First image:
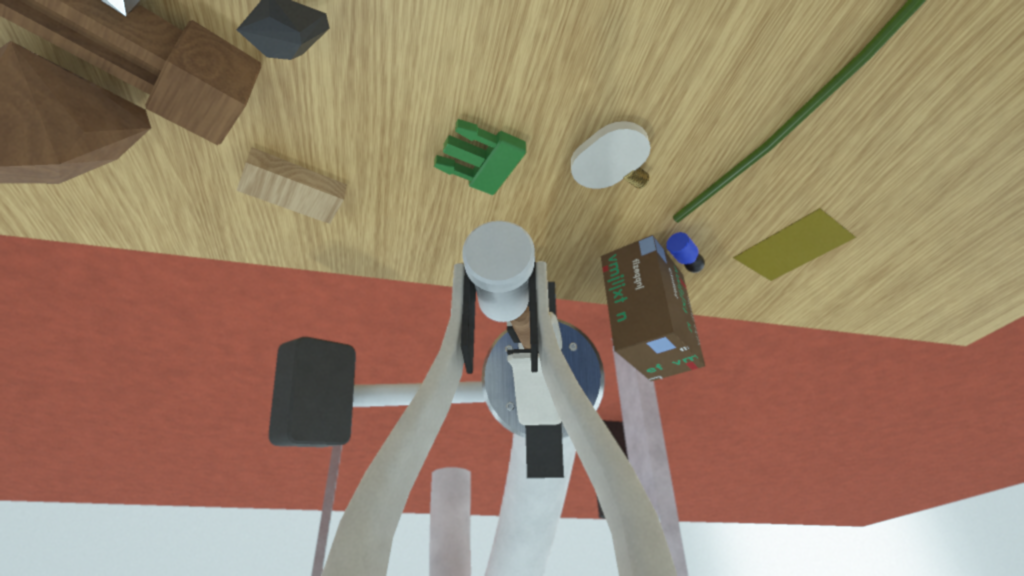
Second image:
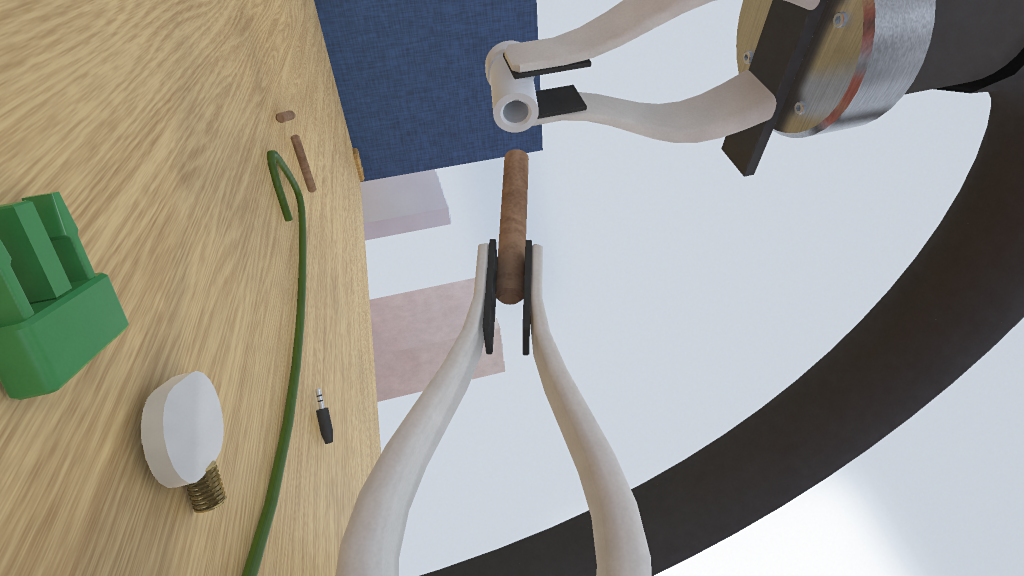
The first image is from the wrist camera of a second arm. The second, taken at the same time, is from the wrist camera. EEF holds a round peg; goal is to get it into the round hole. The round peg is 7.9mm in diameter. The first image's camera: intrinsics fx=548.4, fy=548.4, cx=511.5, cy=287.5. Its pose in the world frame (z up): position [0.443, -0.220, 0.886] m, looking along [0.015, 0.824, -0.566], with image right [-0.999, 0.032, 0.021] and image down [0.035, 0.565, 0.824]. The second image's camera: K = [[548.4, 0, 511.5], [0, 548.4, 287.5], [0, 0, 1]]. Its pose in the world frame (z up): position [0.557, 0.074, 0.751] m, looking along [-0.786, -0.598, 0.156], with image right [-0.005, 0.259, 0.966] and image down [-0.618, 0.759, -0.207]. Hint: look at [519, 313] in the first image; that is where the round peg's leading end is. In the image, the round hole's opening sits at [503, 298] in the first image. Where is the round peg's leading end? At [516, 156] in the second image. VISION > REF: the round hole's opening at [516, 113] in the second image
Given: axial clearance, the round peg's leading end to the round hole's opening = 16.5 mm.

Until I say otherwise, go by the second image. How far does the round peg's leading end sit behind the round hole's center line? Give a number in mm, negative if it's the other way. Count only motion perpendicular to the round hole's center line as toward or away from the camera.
+4.6

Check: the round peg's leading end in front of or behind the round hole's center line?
Behind
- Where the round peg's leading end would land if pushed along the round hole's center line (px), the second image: [513, 125]
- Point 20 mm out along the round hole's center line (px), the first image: [505, 320]

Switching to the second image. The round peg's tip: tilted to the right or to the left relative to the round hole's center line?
Right

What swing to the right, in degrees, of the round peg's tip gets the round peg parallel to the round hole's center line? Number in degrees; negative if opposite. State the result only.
-7
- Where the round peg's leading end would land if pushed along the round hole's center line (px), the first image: [518, 294]

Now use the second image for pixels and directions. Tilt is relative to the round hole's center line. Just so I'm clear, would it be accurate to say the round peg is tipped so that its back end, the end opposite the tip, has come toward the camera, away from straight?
No

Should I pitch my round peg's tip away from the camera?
Yes.
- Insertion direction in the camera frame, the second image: [-0.07, -0.78, 0.62]
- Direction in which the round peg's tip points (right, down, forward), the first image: [-0.11, -0.29, -0.95]
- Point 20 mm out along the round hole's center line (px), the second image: [520, 150]
